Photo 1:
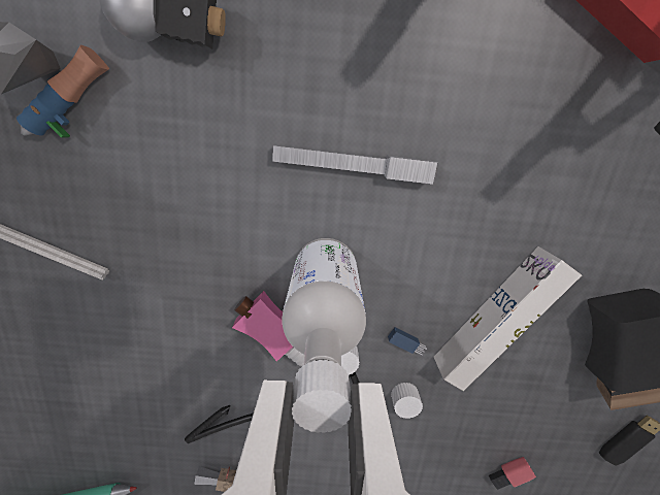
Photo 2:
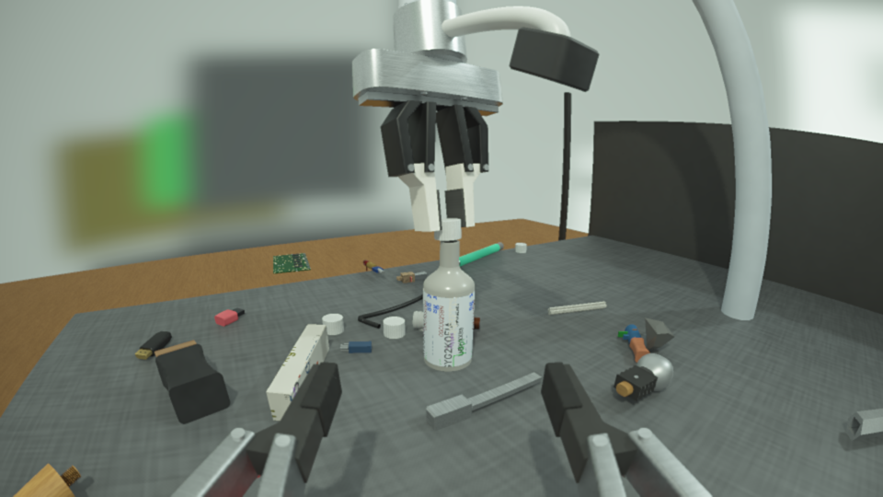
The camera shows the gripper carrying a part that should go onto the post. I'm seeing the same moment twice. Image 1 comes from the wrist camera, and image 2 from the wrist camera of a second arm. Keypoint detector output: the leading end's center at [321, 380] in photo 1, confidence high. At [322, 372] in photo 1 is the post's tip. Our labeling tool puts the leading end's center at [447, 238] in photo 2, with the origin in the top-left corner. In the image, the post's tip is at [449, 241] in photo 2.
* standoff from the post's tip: 1.6 mm
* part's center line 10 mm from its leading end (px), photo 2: [447, 224]
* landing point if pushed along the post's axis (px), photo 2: [447, 240]

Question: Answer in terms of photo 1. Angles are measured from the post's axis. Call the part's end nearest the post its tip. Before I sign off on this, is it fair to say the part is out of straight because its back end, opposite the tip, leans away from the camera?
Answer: Yes

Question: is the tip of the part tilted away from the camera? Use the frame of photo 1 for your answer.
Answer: no
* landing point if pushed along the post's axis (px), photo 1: [322, 377]
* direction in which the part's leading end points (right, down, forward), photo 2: [0.05, 0.98, 0.19]
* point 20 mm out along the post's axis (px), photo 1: [320, 419]

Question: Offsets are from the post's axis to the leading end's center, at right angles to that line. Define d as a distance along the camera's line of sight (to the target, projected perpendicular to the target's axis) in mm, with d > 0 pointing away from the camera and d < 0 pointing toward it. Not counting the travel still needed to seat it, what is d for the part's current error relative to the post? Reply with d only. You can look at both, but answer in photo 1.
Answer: 2.2

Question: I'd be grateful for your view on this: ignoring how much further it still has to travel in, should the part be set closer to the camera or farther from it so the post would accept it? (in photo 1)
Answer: closer
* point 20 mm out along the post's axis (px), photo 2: [450, 212]
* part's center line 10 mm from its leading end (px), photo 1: [321, 404]
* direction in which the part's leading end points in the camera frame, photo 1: [-0.02, -0.41, 0.91]

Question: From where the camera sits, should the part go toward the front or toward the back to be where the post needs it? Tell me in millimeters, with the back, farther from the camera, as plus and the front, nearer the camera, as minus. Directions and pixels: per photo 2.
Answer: -1.8 mm

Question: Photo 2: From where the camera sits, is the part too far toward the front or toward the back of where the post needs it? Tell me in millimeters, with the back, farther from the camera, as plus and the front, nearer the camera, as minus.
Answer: +1.8 mm

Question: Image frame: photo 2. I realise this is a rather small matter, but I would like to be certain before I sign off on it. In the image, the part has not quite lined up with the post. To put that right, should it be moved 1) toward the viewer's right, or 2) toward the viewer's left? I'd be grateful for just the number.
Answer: 1

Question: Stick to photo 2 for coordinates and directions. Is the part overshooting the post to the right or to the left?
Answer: left
